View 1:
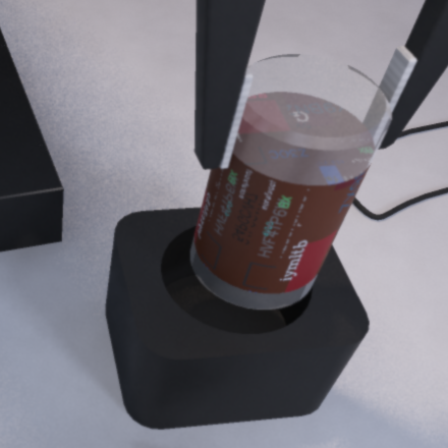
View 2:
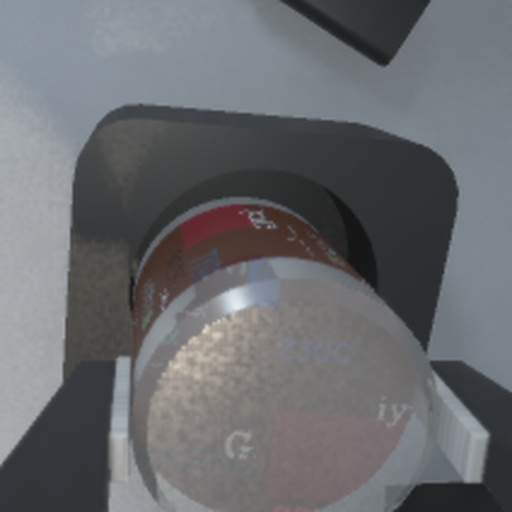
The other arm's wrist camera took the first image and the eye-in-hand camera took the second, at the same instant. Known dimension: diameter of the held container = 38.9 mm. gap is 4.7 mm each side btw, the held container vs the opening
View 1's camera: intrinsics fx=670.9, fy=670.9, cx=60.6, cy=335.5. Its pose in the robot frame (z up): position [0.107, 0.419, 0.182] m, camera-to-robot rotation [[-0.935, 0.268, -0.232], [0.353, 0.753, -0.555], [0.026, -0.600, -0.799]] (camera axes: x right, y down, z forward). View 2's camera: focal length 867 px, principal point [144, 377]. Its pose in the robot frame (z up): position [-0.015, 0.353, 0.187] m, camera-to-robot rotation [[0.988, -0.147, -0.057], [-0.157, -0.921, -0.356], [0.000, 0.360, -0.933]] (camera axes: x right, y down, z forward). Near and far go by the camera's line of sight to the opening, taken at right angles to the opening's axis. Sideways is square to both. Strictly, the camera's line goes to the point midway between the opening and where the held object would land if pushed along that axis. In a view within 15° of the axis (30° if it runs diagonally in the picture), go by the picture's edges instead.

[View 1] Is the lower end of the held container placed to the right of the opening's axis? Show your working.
Leading end at [250, 266], opening at [236, 274]
Gap along the axis ≈ 3.4 mm
Pushed straight in, it lands at [247, 273]
Its miss has a component of 10.9 px to the right
Scale that way ≈ 3.19 px/mm
Offset = 10.9 / 3.19 = 3.4 mm
Answer: Yes
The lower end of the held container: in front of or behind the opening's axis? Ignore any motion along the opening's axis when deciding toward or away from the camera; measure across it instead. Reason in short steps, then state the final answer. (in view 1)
View 1: leading end at [250, 266], opening at [236, 274]
View 2: leading end at [235, 297], opening at [253, 294]
Let g be the gap along the axis, d the offset away from view 1's camera, and s the offset to the right in view 1
s ≈ 3.4 mm
In view 1 it looks 3.7 mm out along the axis: 0.7 g + 0.71 d - 0.01 s = 3.7
In view 2 it looks -3.4 mm across the axis (right is positive): -0.86 d - 0.51 s = -3.4
Solving: g = 3.4 mm, d = 1.9 mm
Answer: Behind
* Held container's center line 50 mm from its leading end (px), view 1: [298, 133]
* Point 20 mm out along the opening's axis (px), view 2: [267, 325]
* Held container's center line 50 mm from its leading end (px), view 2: [273, 397]
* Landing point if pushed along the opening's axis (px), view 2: [233, 292]
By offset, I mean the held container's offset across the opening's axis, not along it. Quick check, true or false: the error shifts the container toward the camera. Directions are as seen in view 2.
True
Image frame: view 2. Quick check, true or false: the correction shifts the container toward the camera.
False
